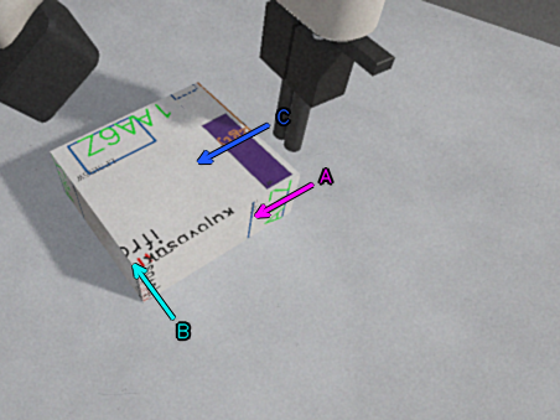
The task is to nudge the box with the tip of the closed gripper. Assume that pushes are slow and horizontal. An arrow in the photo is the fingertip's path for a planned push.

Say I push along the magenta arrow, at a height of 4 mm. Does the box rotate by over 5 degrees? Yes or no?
Yes
